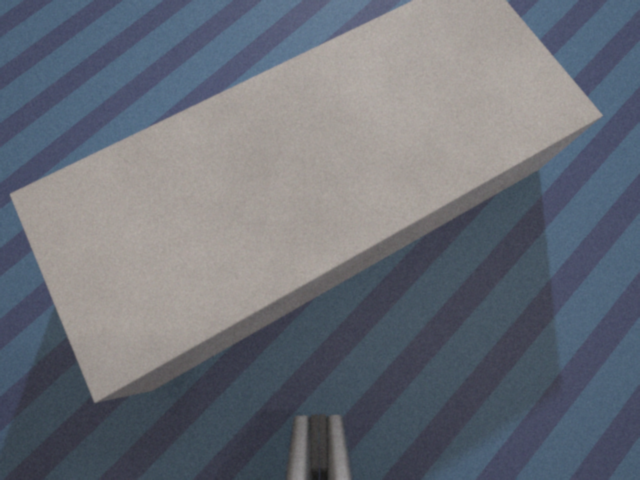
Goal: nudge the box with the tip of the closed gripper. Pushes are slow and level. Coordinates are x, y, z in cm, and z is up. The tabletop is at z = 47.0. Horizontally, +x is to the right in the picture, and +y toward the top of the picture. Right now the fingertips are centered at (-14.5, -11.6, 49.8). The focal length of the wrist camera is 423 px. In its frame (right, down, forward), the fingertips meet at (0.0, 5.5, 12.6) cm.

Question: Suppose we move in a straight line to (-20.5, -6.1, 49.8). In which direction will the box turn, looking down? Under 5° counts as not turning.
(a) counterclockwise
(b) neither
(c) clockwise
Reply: c
